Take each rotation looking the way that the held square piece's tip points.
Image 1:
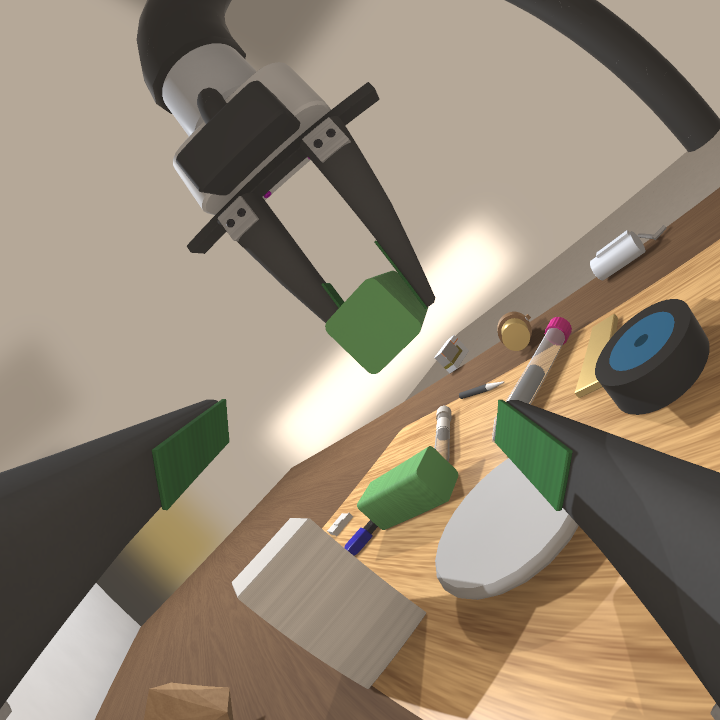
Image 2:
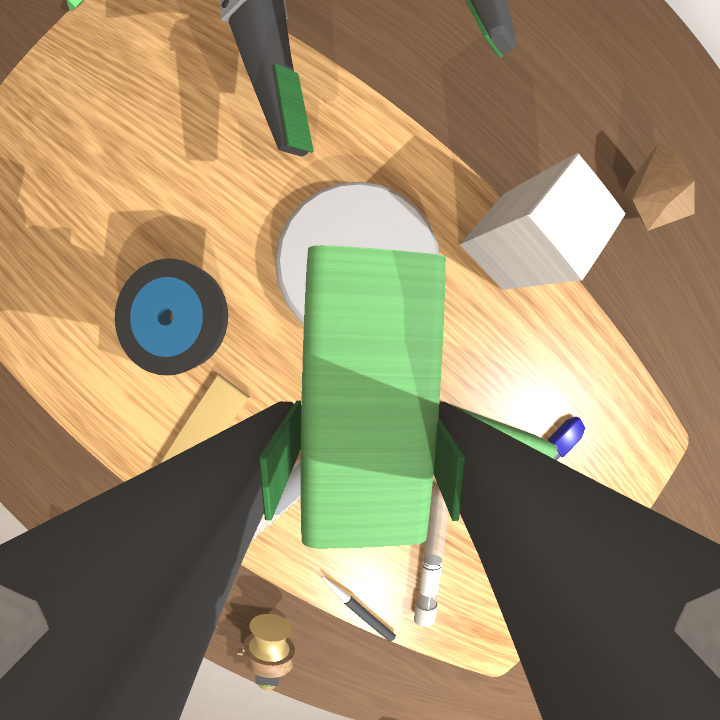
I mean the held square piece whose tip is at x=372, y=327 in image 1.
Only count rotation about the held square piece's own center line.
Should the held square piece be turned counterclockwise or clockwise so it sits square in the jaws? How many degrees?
counterclockwise, 9°
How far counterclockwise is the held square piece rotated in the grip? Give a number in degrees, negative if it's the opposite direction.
-9
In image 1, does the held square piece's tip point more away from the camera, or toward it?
toward
